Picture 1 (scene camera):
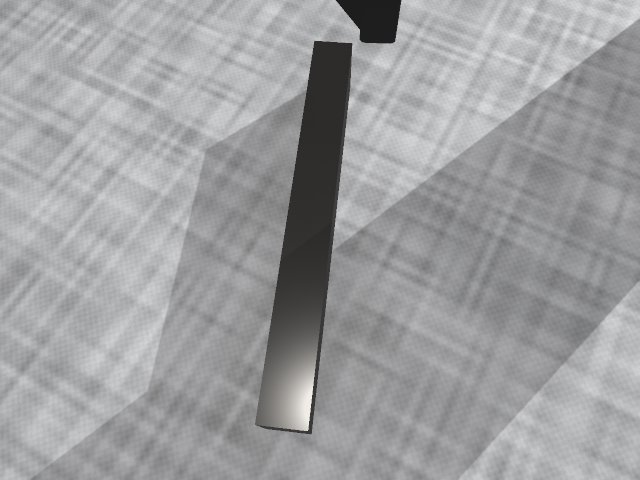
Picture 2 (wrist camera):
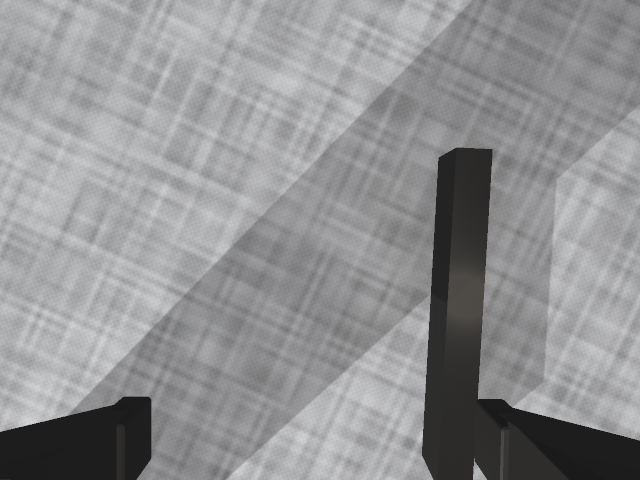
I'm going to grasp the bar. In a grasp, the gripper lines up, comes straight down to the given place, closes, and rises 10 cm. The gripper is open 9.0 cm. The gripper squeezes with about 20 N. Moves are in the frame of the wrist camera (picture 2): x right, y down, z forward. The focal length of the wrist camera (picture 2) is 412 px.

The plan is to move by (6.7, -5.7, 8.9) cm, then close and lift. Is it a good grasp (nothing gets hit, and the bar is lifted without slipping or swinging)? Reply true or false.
true
